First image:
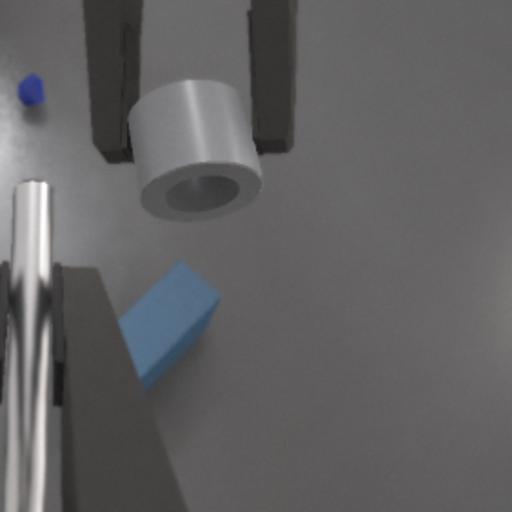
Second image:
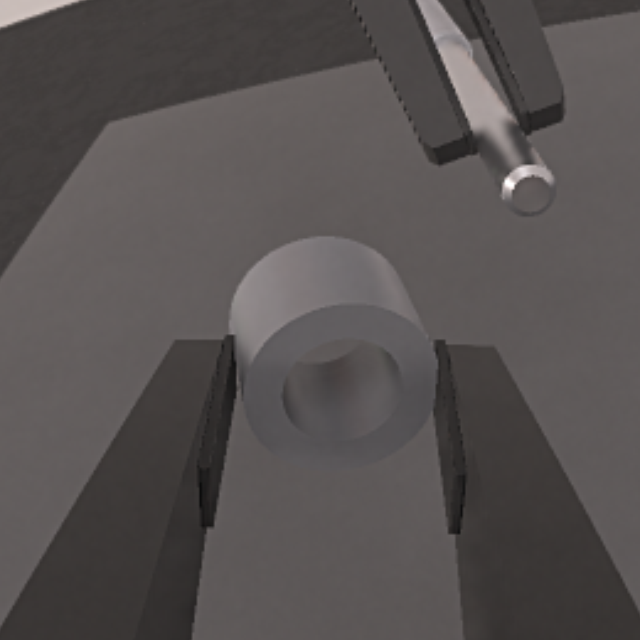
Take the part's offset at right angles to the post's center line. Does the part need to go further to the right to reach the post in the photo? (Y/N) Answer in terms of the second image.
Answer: Y
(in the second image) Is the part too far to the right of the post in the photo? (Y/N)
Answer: N
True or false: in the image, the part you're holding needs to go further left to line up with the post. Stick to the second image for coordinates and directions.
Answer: False
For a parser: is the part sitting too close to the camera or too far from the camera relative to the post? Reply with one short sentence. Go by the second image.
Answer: It is too far from the camera.
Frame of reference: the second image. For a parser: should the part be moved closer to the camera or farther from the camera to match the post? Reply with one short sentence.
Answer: It should be moved closer to the camera.
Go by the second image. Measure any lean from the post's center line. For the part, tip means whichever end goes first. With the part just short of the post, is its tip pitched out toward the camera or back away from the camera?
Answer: Out toward the camera
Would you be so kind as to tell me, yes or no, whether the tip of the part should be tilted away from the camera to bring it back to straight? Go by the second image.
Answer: Yes
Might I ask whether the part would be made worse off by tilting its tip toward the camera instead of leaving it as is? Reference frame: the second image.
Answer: Yes
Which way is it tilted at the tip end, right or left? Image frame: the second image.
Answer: left
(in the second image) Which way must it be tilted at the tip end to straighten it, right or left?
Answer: right
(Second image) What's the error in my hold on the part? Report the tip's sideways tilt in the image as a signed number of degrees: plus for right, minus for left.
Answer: -6°
